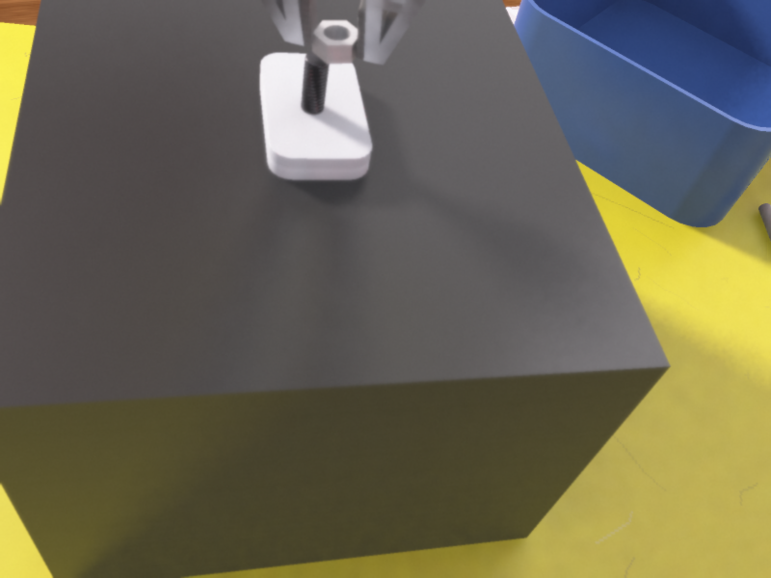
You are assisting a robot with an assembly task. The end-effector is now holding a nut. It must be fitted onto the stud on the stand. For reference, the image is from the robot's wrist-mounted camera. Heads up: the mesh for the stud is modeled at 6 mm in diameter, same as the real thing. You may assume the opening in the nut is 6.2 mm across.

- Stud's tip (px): [317, 57]
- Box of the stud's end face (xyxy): [305, 50, 329, 65]
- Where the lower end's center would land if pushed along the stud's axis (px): [335, 60]
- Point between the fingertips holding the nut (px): [336, 42]
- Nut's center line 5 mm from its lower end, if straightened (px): [338, 33]
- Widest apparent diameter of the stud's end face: 25 px
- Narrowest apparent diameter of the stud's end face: 15 px
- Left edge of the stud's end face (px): [305, 55]
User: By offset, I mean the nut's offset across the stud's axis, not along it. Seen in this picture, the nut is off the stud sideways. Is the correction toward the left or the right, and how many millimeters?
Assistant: Toward the left, 4 mm
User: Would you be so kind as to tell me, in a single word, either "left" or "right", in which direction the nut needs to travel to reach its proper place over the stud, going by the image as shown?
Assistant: left
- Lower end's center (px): [336, 52]
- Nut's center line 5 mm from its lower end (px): [337, 33]
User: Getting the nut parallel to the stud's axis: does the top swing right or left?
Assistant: Right
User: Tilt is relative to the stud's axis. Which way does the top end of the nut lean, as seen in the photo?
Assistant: Left
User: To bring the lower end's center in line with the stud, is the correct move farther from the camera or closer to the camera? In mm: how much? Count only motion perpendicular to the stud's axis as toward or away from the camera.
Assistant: 0 mm
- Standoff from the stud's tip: 2 mm
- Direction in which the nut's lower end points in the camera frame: [-0.10, 0.63, 0.77]
